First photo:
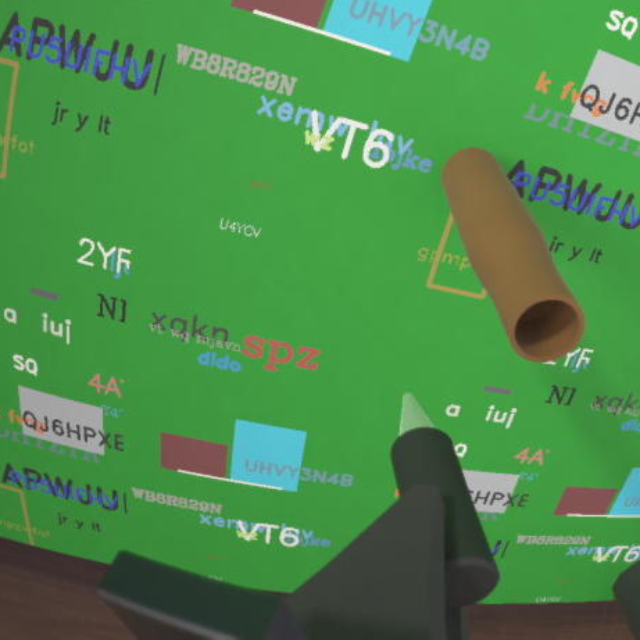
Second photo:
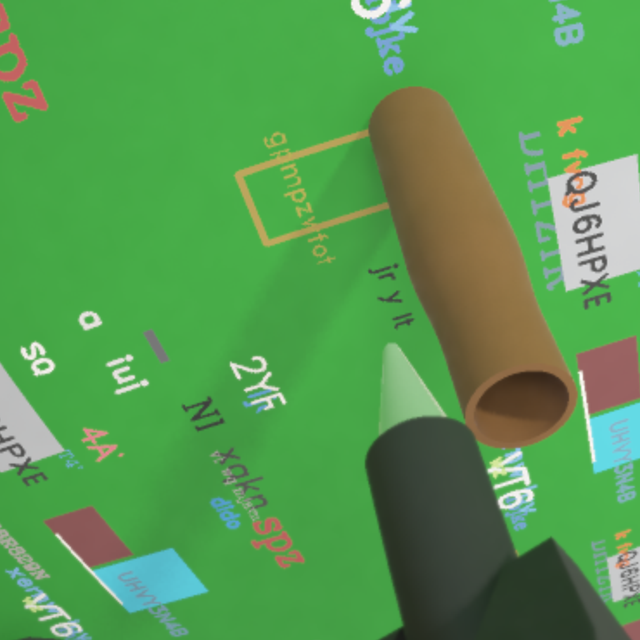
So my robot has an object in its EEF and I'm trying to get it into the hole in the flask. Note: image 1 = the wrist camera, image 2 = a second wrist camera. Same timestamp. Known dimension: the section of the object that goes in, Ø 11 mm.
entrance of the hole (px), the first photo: (547, 329)
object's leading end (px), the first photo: (407, 396)
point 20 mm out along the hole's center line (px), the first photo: (569, 371)
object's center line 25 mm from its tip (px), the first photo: (425, 464)
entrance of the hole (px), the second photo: (522, 408)
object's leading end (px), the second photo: (391, 348)
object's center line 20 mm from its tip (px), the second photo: (419, 450)
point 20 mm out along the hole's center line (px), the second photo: (553, 487)
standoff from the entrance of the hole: 14.9 mm
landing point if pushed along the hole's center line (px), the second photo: (376, 288)
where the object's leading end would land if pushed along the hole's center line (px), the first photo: (401, 362)
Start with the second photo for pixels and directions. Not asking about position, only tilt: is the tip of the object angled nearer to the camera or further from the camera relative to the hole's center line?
nearer
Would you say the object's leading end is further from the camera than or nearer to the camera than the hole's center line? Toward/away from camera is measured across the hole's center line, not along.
nearer
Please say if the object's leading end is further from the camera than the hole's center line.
no
